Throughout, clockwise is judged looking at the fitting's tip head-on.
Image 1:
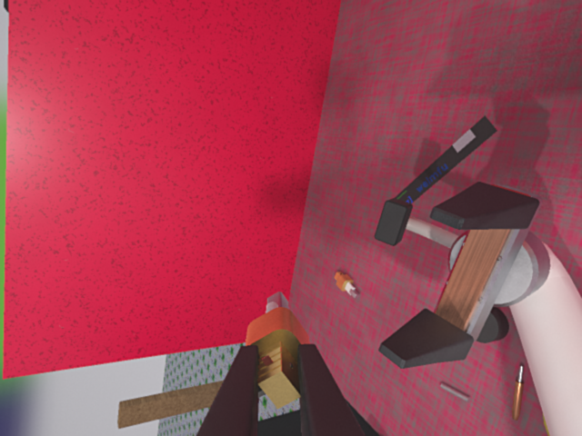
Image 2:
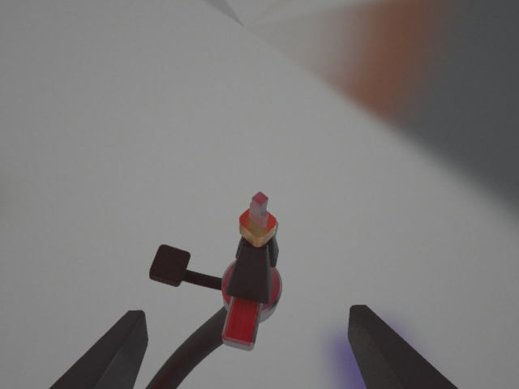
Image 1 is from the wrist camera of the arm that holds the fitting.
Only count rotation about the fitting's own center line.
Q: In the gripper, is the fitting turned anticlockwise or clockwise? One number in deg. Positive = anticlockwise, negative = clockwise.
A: -32

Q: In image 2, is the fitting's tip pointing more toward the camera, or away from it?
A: Toward
